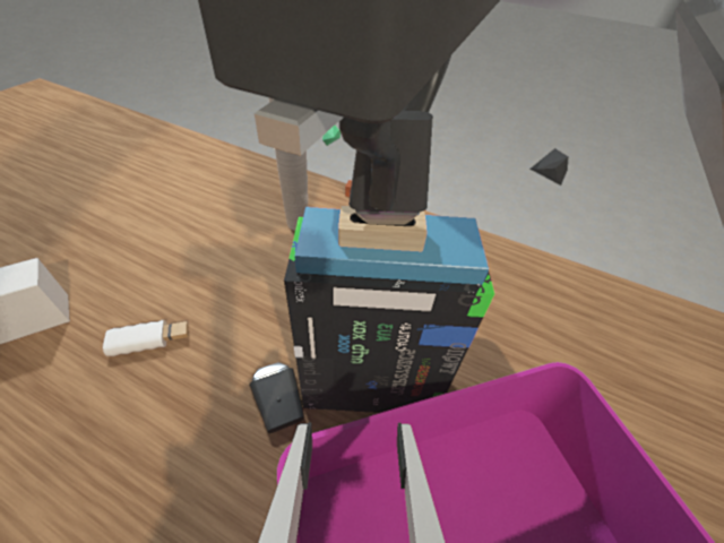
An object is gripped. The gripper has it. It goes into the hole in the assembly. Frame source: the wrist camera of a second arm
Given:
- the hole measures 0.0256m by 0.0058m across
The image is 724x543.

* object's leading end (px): [386, 221]
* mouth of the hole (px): [382, 219]
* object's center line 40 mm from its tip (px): [396, 121]
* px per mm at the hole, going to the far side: 1.6
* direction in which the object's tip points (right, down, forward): [-0.04, 0.72, 0.69]
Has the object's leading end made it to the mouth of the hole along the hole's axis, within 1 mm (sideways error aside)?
yes
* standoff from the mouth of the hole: 0.000 m
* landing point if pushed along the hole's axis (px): [386, 222]
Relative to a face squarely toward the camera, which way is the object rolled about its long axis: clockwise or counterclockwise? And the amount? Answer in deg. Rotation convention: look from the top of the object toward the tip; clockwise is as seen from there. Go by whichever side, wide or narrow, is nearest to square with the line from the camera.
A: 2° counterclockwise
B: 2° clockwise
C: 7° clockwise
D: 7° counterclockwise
D
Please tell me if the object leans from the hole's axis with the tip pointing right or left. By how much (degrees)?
right, 1°
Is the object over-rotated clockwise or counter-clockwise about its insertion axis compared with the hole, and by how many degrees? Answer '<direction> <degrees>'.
counter-clockwise 3
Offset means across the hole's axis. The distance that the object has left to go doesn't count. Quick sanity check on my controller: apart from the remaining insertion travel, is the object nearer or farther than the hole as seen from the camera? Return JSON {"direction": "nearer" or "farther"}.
{"direction": "nearer"}
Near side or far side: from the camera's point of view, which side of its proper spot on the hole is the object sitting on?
Near side
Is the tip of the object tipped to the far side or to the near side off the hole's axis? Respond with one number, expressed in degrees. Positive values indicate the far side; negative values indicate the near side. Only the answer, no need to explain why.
-3
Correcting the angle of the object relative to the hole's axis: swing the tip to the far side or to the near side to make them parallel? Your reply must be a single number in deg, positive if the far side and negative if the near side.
+3
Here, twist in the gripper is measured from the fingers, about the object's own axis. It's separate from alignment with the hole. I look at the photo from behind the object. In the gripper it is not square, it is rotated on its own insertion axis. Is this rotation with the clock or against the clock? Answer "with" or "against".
against
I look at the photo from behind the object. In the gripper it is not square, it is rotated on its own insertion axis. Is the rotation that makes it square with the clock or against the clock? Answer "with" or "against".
with
